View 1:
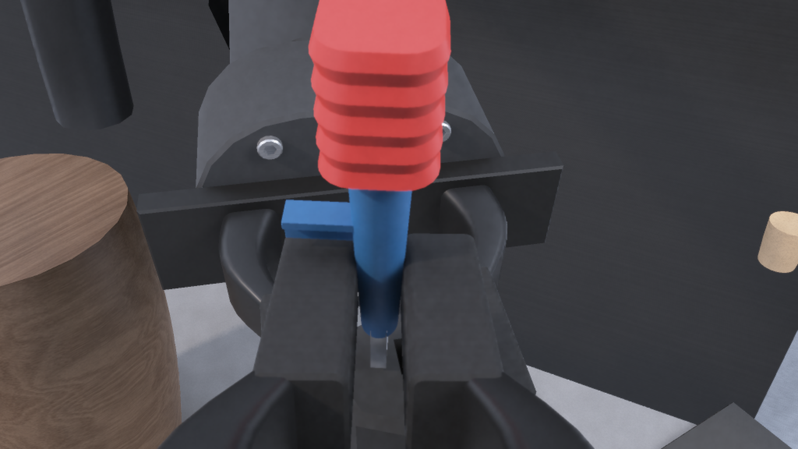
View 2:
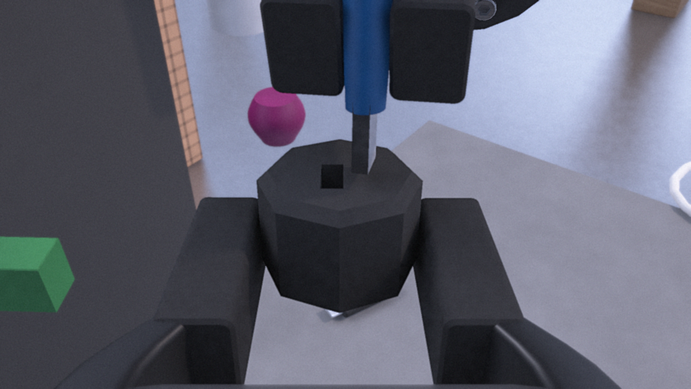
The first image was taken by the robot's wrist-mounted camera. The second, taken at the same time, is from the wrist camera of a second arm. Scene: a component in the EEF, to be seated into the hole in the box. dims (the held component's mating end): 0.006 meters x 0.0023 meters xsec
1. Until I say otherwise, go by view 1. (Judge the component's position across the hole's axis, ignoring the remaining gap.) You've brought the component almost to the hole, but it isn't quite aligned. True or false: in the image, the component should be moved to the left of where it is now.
False

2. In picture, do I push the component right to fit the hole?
Yes

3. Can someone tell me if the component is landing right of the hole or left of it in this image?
It's landing left of it.

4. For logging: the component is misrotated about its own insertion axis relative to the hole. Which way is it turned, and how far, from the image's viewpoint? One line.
clockwise 12.8 degrees

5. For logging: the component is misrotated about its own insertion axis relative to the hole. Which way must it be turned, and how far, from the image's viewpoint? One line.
counterclockwise 12.8 degrees

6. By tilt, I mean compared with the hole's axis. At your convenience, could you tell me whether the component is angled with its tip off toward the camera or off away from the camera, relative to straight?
Away

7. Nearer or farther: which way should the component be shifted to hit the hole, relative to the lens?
Farther

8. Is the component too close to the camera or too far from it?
Too close
